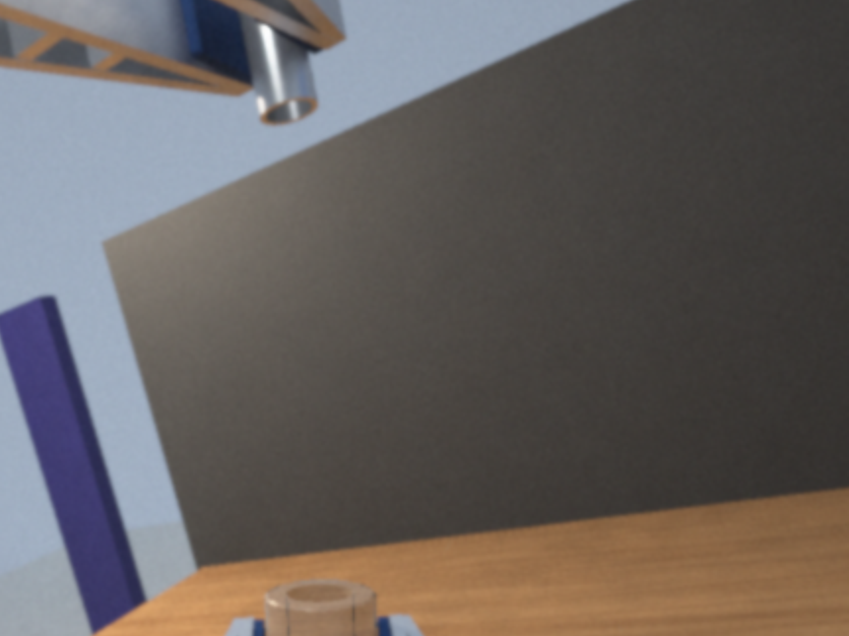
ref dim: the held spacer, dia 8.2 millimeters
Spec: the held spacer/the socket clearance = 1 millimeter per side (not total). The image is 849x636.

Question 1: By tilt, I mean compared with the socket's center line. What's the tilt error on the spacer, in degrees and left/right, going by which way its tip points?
9° right
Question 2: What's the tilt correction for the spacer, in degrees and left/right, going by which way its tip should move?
9° left
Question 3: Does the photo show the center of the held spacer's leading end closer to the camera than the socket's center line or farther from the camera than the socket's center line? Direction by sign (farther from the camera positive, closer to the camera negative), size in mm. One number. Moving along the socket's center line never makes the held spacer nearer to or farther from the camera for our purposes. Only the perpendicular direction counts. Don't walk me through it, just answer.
-2
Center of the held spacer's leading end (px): (289, 111)
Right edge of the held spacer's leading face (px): (318, 104)
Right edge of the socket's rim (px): (353, 592)
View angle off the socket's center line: 75°
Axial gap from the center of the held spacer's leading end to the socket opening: 69 mm
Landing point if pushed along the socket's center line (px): (310, 596)
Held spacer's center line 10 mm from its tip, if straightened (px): (285, 33)
